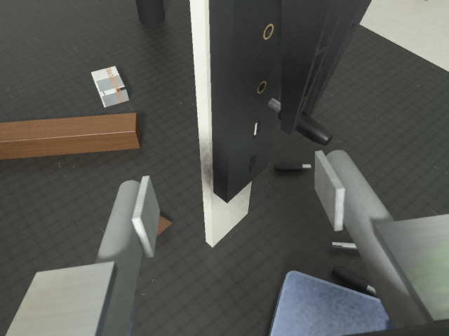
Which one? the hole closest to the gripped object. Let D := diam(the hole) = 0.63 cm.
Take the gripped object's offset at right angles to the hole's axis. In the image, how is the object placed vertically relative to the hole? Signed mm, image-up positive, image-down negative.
-4.8 mm
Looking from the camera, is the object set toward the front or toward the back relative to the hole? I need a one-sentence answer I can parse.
It is set toward the back.
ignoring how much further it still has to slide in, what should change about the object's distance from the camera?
make it closer
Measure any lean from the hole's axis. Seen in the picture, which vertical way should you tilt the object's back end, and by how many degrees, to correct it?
Up, 2.2°
